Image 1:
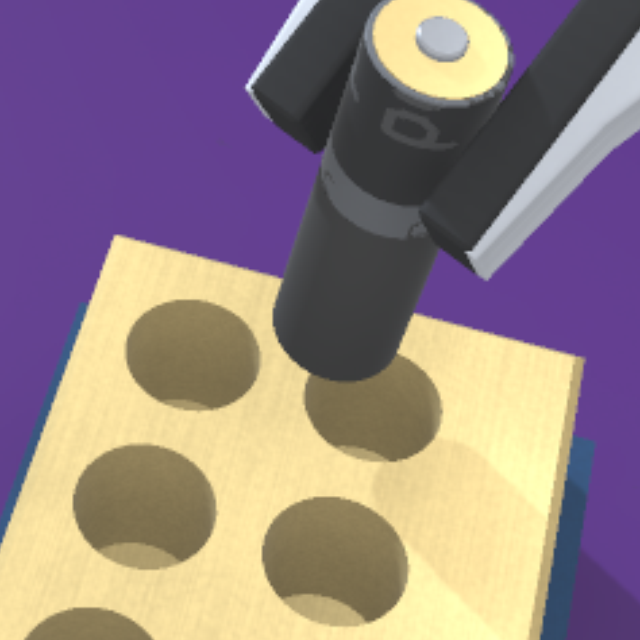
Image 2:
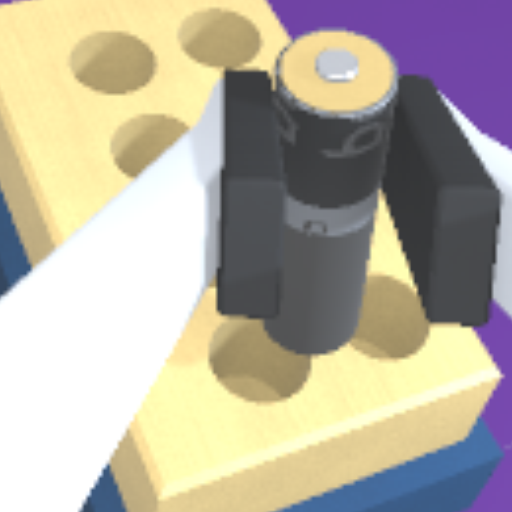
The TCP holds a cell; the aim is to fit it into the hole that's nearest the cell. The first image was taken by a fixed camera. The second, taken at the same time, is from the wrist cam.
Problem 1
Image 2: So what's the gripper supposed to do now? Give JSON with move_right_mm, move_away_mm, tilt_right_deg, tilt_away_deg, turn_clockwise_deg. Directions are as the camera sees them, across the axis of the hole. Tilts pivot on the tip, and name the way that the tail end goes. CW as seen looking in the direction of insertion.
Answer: {"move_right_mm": -5.0, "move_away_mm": -2.9, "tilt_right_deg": 7, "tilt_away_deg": 1, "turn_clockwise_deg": 0}
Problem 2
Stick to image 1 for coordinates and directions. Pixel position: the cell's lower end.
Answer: (335, 326)
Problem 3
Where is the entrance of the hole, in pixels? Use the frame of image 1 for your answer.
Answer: (373, 403)
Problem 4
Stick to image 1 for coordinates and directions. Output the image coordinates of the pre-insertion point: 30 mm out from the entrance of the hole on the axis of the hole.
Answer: (410, 231)
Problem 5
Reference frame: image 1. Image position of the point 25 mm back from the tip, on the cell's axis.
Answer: (384, 196)
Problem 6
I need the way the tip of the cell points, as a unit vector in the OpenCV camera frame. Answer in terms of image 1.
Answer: [-0.10, 0.68, 0.73]
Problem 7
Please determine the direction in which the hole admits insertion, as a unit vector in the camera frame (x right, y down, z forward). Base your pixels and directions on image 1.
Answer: [-0.03, 0.75, 0.66]
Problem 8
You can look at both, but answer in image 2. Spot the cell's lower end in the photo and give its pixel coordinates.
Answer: (309, 314)
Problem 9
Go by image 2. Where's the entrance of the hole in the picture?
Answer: (260, 355)
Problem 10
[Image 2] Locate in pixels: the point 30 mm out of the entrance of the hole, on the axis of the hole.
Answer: (293, 238)
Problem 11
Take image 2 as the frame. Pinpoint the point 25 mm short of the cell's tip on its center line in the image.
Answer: (321, 205)
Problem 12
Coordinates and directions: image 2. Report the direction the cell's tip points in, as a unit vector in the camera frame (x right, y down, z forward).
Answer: [-0.01, 0.69, 0.72]
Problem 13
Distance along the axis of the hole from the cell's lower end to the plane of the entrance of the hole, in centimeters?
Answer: 1.02 cm
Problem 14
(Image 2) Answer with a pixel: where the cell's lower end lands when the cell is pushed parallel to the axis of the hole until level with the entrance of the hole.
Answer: (297, 350)
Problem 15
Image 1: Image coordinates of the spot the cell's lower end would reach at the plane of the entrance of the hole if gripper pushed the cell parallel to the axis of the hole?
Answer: (325, 382)
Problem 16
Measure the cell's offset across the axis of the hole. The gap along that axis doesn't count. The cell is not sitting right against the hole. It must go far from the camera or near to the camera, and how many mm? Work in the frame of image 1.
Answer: Near to the camera, by 1.3 mm.
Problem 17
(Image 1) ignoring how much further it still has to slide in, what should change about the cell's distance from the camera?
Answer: make it closer
